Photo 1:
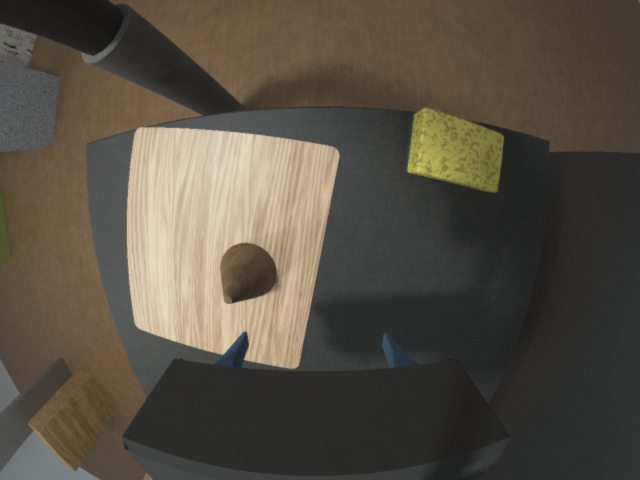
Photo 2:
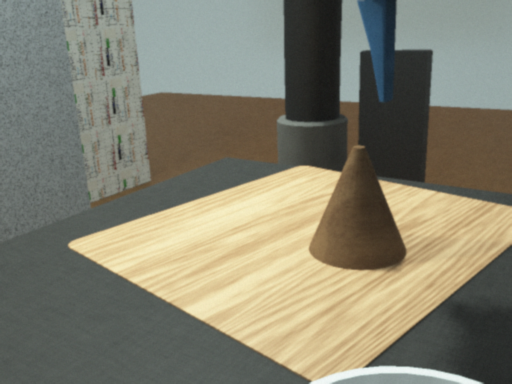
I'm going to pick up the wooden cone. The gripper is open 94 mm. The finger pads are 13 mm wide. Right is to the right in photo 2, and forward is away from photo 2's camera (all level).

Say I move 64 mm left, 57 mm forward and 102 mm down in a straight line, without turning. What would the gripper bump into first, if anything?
The wooden cone
